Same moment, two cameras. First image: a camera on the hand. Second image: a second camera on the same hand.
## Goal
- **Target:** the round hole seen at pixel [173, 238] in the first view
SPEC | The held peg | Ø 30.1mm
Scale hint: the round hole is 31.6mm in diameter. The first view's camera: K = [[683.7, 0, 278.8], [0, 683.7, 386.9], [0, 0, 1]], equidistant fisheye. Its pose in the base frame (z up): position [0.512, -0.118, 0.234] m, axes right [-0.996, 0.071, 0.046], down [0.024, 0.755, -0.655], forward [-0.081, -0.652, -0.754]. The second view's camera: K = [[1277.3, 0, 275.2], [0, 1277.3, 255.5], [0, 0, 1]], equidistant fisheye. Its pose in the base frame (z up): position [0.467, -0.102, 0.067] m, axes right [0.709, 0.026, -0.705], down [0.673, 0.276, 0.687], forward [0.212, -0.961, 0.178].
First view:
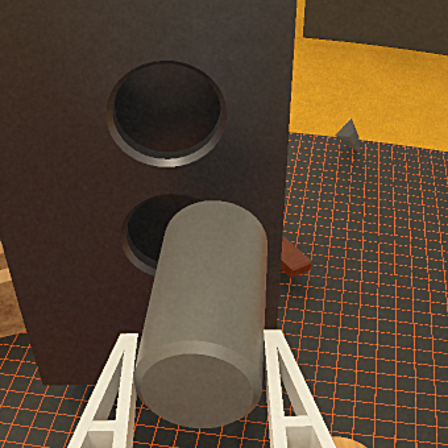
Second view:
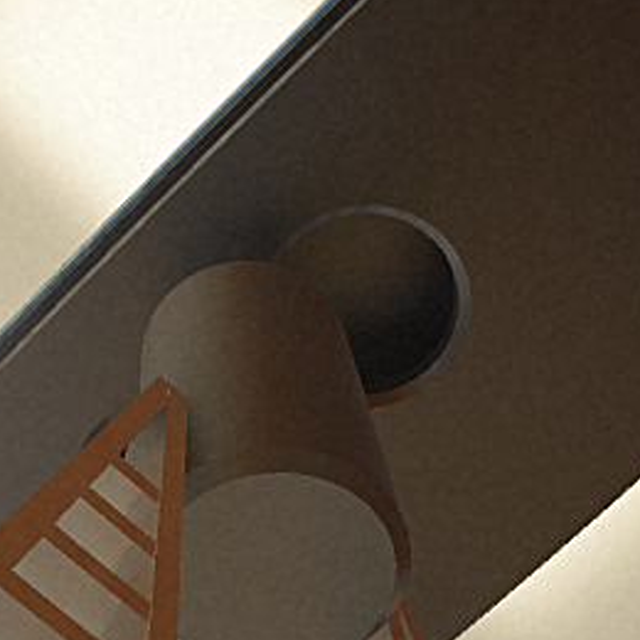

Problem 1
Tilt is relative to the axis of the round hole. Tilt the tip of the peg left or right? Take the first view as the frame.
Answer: Left
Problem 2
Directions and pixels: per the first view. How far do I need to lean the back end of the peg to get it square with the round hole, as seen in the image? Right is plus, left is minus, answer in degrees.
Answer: 5°
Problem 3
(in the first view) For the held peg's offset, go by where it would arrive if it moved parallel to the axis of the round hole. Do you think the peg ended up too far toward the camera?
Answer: Yes
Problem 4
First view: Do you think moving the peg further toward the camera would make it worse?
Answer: Yes
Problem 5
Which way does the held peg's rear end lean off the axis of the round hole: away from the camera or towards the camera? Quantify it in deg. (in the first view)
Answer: 0°
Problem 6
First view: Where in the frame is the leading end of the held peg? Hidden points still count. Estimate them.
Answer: (216, 239)
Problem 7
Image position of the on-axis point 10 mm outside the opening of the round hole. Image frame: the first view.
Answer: (172, 257)
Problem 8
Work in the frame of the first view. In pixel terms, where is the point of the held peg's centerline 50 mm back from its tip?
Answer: (200, 363)
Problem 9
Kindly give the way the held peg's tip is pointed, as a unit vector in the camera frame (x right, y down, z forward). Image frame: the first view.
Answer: [0.01, -0.75, 0.66]
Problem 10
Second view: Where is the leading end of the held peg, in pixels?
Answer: (244, 351)
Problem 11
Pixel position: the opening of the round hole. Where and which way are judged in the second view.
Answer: (365, 309)
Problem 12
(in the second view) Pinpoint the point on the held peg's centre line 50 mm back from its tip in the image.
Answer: (268, 532)
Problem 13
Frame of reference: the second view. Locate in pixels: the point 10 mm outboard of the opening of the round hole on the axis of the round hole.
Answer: (371, 329)
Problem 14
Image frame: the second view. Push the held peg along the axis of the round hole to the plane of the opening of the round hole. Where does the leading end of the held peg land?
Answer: (243, 309)
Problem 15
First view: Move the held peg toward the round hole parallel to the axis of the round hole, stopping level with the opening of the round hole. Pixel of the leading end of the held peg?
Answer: (216, 202)
